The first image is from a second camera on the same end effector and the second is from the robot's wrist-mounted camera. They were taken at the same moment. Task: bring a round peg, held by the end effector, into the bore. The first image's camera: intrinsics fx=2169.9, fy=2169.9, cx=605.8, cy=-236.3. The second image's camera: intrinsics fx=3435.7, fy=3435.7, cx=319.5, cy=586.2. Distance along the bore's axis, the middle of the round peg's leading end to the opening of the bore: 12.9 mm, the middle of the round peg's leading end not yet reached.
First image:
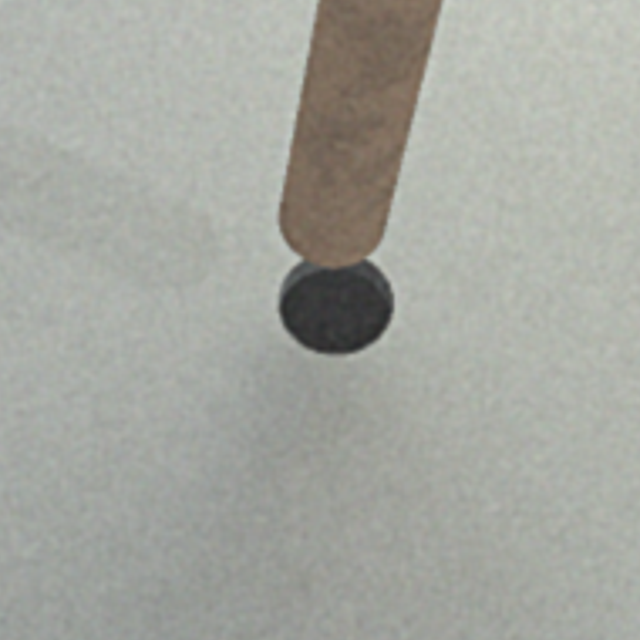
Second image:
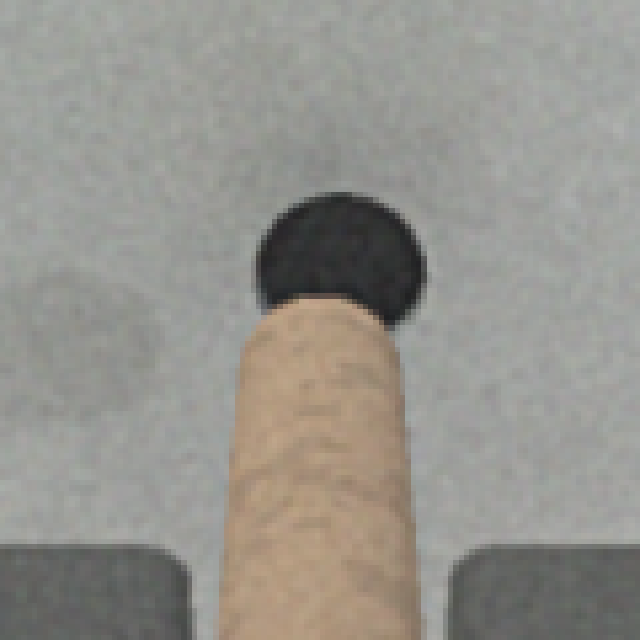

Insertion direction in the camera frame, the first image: [-0.16, 0.67, 0.72]
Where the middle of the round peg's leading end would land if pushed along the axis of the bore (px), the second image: [326, 296]
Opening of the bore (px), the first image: [336, 302]
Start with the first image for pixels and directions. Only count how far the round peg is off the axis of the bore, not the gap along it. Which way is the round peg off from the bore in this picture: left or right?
left
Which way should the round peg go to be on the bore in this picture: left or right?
right
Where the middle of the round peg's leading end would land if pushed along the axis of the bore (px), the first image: [321, 307]
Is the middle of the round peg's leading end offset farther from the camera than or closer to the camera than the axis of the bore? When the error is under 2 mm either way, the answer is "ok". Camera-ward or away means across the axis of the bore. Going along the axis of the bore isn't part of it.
ok
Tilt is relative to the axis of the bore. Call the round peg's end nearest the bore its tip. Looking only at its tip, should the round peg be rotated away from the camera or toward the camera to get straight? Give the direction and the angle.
Away from the camera, 2°
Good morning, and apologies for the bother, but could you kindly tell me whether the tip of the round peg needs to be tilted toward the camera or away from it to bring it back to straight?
Away
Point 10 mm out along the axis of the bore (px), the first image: [345, 235]
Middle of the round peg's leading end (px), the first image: [332, 219]
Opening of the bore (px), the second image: [340, 277]
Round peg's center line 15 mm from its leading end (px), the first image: [358, 99]
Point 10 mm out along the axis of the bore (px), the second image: [336, 338]
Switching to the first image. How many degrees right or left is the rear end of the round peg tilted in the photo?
3° right.
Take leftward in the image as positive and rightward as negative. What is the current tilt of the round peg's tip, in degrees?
3°
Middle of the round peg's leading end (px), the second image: [320, 377]
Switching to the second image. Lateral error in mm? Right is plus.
-0.6 mm
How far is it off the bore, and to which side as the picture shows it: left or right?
0.6 mm to the left
